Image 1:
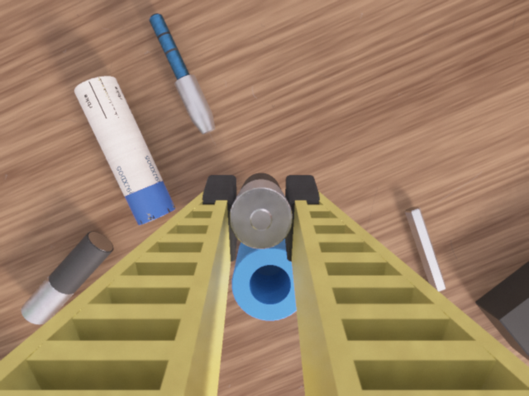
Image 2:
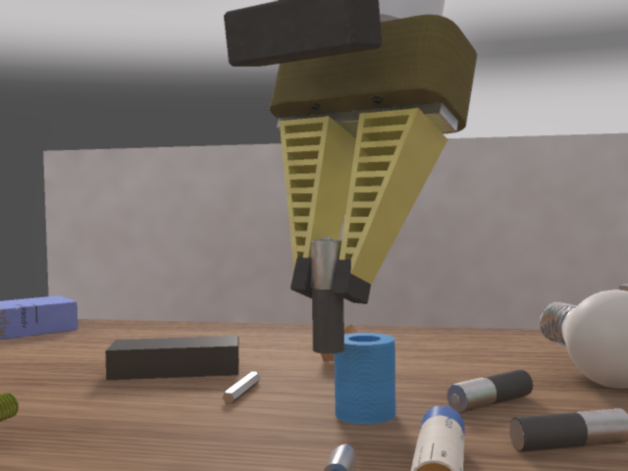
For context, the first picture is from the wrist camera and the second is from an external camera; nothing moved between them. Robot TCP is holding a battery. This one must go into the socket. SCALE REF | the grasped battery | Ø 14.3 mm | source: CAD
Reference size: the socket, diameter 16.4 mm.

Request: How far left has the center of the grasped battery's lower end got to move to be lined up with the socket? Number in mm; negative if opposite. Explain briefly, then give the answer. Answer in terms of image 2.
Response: Tip at x=328, y=350, socket at x=364, y=338
Gap along the axis ≈ 1.2 mm
Pushed straight in, it lands at x=328, y=353
Its miss has a component of 36.0 px left
Scale that way ≈ 2.12 px/mm
Offset = 36.0 / 2.12 = 17.0 mm
Answer: -17.0
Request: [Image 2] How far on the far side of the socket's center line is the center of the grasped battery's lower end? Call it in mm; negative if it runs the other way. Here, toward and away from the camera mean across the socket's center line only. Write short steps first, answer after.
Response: Image 2: tip at x=328, y=350, socket at x=364, y=338
Image 1: tip at x=261, y=191, socket at x=270, y=284
Let g be the gap along the axis, d the offset away from image 2's camera, and s the offset to the right in image 2
s ≈ -17.0 mm
In image 2 it looks -5.5 mm out along the axis: 0.98 g + 0.2 d = -5.5
In image 1 it looks -33.7 mm out along the axis: 0.38 g + 0.81 d + 0.45 s = -33.7
Solving: g = 1.1 mm, d = -32.7 mm
Answer: -32.7
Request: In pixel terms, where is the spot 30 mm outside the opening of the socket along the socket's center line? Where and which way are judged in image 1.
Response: x=272, y=324
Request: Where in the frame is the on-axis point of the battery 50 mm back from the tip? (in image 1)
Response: x=261, y=219
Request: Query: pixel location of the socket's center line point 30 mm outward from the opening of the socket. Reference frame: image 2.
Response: x=363, y=278
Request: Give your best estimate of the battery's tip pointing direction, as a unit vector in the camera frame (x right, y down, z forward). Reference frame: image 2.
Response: [0.02, 1.00, 0.06]
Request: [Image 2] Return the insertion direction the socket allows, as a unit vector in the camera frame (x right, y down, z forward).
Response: [0.02, 1.00, 0.06]
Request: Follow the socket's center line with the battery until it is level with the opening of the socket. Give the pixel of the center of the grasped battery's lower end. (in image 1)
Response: x=261, y=191
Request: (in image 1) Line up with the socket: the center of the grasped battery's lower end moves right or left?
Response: Right
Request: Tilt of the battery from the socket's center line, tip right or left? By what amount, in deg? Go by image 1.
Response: 0°
